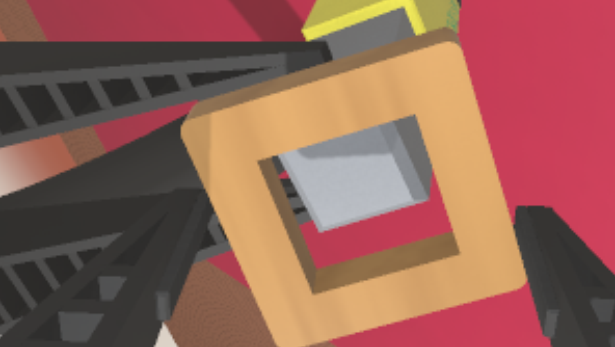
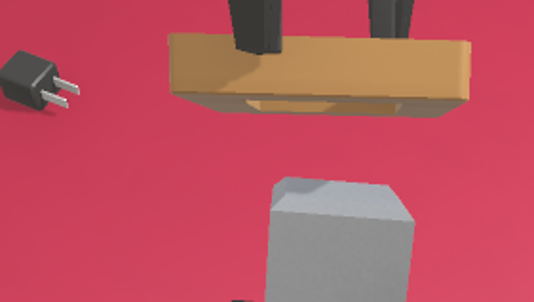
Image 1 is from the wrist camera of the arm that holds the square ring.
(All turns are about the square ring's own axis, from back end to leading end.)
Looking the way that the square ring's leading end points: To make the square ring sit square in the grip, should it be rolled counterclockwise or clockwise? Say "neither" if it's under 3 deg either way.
clockwise

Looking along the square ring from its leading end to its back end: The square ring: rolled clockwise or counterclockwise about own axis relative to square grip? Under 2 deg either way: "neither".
clockwise

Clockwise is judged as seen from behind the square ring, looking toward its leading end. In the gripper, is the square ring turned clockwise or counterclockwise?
counterclockwise
